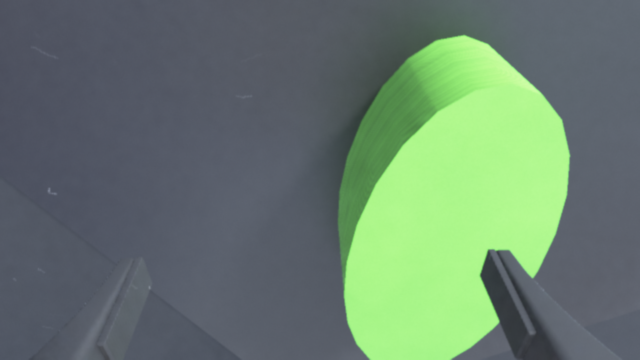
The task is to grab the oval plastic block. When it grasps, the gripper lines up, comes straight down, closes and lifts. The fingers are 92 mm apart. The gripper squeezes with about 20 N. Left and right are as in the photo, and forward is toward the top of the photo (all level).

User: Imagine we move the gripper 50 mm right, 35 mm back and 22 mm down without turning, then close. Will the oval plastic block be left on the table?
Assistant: Yes

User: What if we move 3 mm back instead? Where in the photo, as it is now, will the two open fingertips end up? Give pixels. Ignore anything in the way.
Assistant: [151, 278] and [480, 270]

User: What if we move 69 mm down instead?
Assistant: [200, 141] and [426, 137]

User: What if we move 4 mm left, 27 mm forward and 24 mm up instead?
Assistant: [50, 272] and [536, 261]
